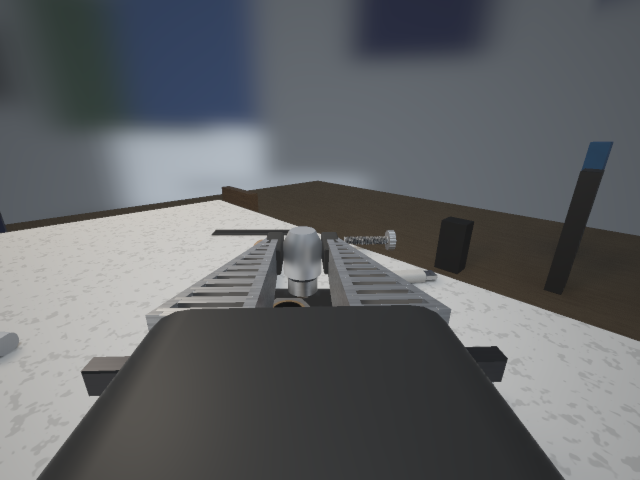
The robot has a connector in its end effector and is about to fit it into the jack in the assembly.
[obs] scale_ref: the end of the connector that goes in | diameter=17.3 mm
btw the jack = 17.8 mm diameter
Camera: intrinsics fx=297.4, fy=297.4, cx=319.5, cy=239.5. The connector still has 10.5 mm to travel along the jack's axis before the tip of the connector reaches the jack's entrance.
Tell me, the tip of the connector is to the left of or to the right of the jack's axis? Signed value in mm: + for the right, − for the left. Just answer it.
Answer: +9

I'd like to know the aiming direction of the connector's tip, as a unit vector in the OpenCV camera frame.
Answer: [-0.02, 0.94, 0.34]

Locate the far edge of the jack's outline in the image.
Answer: (287, 301)

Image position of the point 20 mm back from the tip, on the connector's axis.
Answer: (302, 261)

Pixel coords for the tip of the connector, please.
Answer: (302, 292)

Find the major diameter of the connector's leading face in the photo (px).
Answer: 20

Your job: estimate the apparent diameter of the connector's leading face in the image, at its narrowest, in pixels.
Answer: 10

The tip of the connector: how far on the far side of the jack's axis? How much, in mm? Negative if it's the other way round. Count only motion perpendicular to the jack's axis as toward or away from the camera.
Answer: +1

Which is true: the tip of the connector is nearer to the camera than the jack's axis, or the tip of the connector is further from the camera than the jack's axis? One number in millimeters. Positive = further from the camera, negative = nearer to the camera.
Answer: +1

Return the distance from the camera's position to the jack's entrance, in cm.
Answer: 18.3 cm

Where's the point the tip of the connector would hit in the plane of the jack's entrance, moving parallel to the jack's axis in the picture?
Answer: (302, 308)
